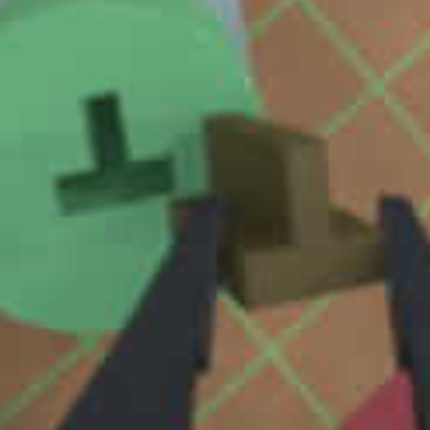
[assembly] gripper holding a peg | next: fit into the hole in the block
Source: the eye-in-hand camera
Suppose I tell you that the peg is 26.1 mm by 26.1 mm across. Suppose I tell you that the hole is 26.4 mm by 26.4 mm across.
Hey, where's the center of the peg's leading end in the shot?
(223, 172)
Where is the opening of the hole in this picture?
(109, 153)
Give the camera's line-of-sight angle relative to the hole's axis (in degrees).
23
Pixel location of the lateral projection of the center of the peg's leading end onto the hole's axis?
(109, 164)
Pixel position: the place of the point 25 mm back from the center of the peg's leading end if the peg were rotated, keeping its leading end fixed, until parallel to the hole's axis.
(234, 224)
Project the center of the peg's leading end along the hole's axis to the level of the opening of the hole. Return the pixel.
(220, 160)
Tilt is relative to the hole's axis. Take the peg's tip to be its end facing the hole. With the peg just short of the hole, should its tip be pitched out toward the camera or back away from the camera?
Out toward the camera
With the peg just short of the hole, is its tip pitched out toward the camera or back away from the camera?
Back away from the camera
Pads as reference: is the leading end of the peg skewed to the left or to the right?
Left
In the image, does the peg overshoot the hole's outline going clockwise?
Yes.
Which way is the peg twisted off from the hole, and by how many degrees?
Clockwise, 7°
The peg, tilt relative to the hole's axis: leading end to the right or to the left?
Left
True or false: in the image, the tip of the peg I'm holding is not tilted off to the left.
False
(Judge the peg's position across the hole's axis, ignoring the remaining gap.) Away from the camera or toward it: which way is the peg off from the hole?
away
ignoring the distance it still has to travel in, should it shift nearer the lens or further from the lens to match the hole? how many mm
nearer the lens, 4.8 mm
